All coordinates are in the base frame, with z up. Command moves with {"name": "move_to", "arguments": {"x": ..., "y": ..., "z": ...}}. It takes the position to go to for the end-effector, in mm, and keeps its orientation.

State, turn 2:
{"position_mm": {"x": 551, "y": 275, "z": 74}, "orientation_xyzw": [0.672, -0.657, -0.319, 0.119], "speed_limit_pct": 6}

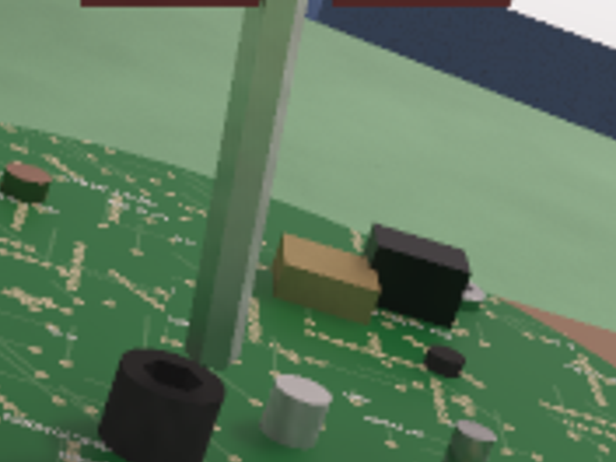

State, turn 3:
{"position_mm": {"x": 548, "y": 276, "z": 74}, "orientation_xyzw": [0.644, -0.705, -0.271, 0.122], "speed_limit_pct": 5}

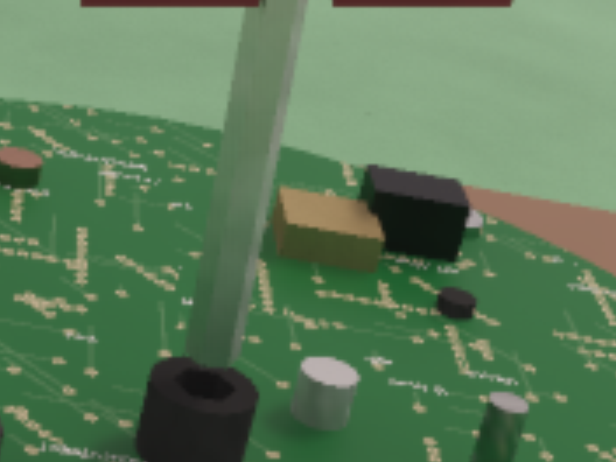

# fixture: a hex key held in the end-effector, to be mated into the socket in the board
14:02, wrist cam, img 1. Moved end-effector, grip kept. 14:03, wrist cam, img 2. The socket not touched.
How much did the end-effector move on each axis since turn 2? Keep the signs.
{"x": -3, "y": 1, "z": 0}
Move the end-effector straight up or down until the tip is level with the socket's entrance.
{"name": "move_to", "arguments": {"x": 548, "y": 276, "z": 72}}
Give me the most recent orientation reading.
[0.644, -0.705, -0.271, 0.122]
